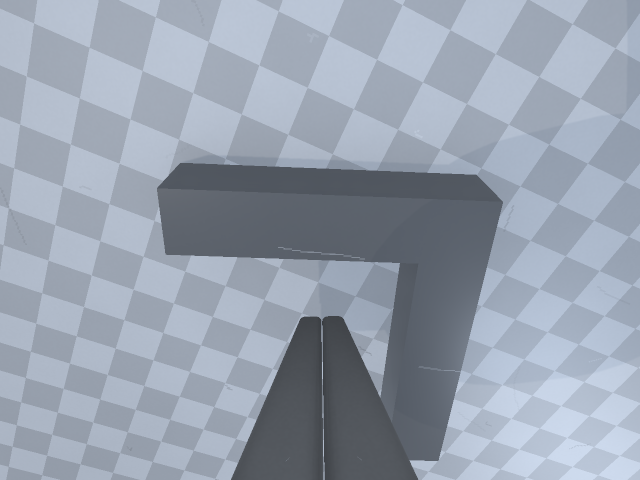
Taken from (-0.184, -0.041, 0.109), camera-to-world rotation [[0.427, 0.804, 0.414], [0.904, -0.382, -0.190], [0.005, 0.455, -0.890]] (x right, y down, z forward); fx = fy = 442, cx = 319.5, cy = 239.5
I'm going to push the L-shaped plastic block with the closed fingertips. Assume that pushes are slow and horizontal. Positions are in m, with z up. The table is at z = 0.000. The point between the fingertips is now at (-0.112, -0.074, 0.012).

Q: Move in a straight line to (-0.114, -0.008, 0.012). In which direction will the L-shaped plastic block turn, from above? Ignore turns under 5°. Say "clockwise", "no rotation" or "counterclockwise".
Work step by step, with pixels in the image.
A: The push goes from (322, 338) to (558, 240).
In the image, it goes mostly right.
The center of mass is at (377, 285). Projected to the push's height, it's at (379, 292).
The push's line passes below the center of mass.
Pushing right, below the center of mass, turns it counterclockwise.
Answer: counterclockwise

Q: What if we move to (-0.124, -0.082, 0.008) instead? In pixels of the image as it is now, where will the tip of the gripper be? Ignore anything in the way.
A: (275, 306)

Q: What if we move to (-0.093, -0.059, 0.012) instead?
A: (396, 366)

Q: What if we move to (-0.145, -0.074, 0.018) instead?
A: (261, 253)
